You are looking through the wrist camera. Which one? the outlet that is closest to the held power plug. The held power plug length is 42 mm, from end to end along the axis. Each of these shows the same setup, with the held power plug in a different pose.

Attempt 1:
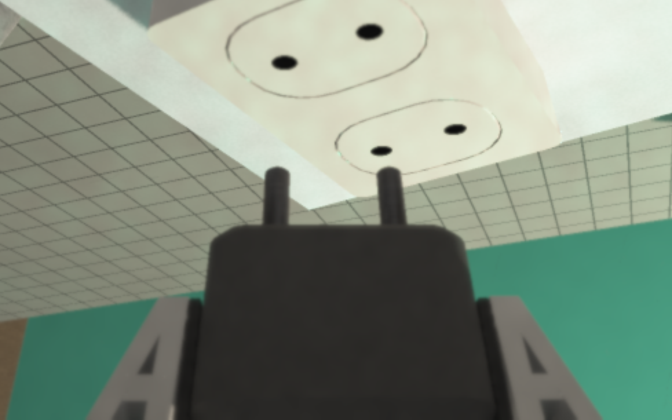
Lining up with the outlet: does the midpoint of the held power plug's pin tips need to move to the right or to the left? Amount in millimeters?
Left, 0.2 mm
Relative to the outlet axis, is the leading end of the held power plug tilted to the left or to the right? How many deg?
Right, 1°
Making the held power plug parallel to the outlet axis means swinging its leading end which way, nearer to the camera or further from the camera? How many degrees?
Nearer, 10°
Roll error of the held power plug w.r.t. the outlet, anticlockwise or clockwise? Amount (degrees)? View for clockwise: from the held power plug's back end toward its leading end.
Clockwise, 31°
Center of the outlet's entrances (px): (325, 47)

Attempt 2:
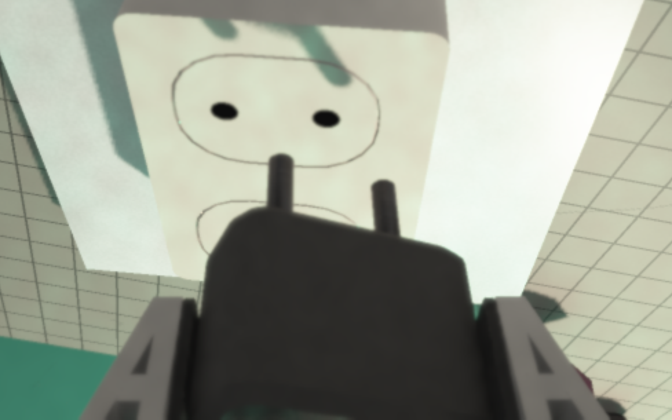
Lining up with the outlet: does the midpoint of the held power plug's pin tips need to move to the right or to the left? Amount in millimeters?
Left, 11.5 mm
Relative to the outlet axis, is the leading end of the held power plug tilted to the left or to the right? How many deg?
Left, 5°
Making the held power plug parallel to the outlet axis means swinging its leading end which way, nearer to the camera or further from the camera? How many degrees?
Nearer, 1°
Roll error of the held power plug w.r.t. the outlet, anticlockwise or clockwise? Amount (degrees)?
Clockwise, 22°
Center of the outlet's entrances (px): (275, 115)
